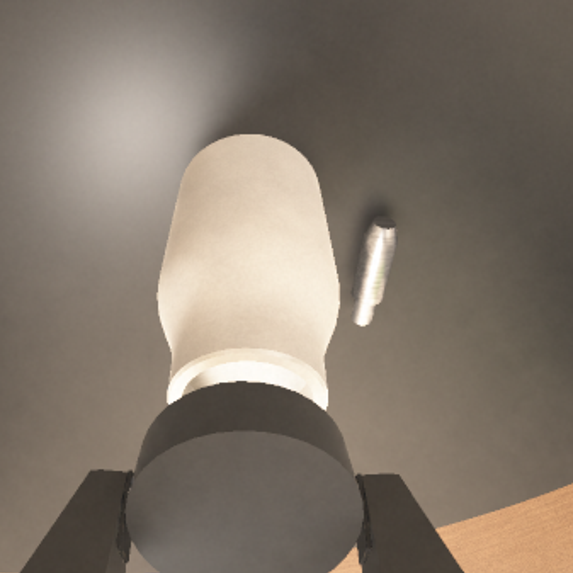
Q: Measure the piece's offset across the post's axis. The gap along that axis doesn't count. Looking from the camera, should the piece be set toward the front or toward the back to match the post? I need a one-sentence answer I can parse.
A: It should be set toward the back.
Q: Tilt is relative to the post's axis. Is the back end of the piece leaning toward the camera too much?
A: Yes
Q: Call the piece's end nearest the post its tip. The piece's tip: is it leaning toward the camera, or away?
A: away
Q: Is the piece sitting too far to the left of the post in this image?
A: Yes
